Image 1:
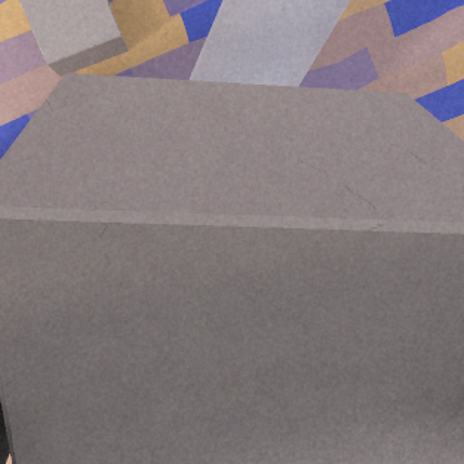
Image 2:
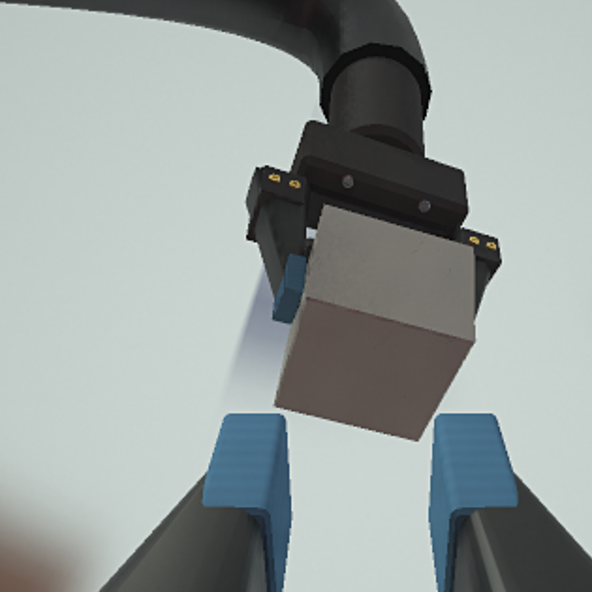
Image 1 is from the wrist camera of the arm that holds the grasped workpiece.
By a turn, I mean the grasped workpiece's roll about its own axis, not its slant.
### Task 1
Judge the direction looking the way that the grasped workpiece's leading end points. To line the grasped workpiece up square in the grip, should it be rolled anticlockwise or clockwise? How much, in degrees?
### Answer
anticlockwise, 4°
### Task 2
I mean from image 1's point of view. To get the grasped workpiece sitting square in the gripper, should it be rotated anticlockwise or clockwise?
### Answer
anticlockwise
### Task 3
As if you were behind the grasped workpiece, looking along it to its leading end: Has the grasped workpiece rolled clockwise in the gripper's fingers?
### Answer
yes
